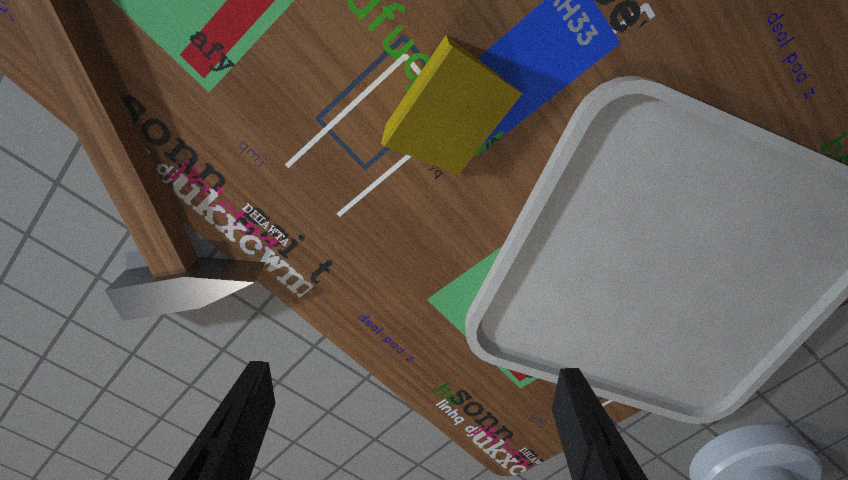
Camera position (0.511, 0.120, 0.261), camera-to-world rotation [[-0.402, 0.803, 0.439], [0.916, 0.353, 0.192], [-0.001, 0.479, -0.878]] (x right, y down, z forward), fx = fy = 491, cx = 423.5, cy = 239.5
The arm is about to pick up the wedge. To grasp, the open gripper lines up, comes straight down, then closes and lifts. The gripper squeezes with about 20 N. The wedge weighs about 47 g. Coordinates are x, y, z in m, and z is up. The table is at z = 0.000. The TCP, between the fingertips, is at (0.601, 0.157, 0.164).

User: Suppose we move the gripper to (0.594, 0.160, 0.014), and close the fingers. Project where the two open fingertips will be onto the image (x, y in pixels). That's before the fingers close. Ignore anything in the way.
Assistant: (358, 167) and (501, 171)

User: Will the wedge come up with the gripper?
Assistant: No.

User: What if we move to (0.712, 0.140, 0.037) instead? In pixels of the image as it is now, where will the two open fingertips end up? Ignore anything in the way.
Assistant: (252, 341) and (382, 344)

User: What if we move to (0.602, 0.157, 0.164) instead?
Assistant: (272, 384) and (554, 390)

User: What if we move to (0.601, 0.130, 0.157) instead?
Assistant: (184, 333) and (464, 339)

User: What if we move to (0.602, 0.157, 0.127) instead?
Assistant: (302, 302) and (528, 307)
